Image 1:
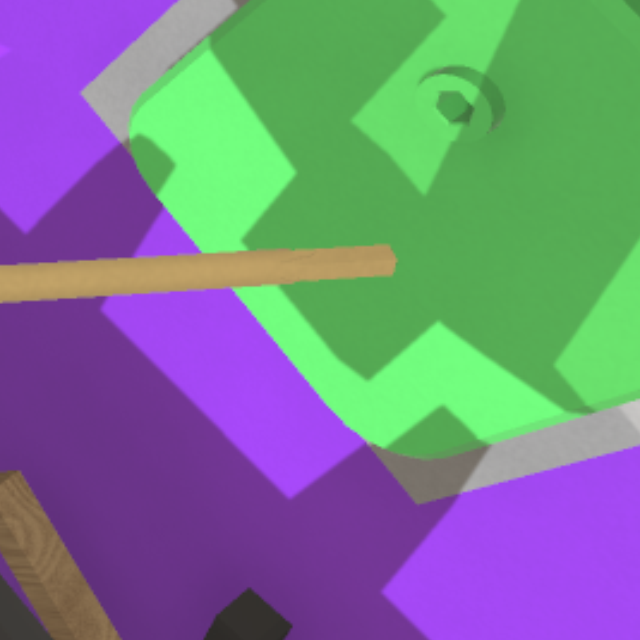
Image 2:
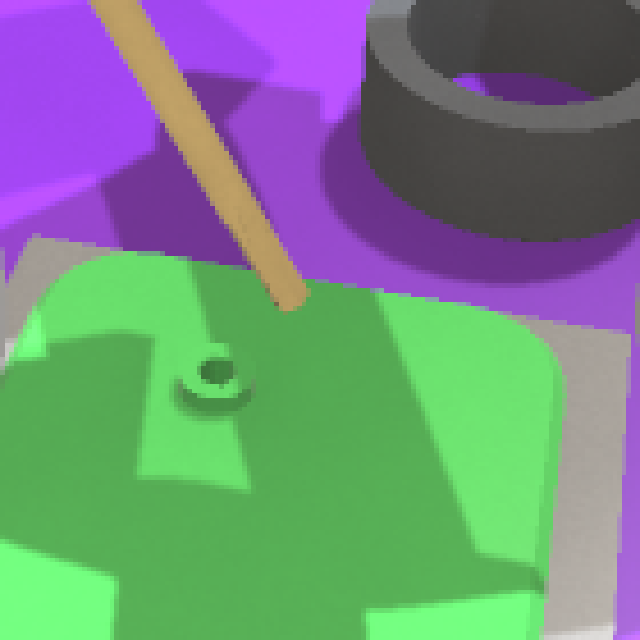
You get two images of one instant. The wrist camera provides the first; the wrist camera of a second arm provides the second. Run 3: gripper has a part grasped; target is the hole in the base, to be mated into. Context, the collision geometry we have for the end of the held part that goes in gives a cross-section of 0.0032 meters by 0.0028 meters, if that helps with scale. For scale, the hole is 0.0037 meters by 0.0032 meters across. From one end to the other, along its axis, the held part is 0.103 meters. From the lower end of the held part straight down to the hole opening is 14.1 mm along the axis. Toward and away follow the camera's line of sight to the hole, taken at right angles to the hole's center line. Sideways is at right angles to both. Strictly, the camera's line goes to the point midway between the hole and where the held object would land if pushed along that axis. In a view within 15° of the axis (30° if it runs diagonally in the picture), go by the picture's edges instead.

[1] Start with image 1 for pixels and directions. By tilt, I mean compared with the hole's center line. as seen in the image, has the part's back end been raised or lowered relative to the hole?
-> it's been raised.
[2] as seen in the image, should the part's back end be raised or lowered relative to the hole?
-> it should be lowered.
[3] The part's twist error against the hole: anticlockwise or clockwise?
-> The twist error is anticlockwise.
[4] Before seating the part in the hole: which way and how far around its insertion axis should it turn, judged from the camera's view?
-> clockwise 13°
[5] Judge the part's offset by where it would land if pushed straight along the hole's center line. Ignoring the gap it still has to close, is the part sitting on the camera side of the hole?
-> No
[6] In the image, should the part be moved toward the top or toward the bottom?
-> Top
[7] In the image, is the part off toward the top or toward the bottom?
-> Bottom
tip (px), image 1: (386, 260)
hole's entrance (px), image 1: (453, 108)
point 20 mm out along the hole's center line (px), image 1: (318, 205)
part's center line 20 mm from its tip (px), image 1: (186, 272)
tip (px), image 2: (293, 300)
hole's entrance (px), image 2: (217, 369)
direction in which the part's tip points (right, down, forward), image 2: [0.44, 0.79, 0.43]
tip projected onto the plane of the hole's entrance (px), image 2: (288, 419)
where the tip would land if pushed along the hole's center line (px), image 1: (476, 191)
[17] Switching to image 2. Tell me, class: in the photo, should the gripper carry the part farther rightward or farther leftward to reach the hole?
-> It should carry it farther leftward.
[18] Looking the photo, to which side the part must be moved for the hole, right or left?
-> Left
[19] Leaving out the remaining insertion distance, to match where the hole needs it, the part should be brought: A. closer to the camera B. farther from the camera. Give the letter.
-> B
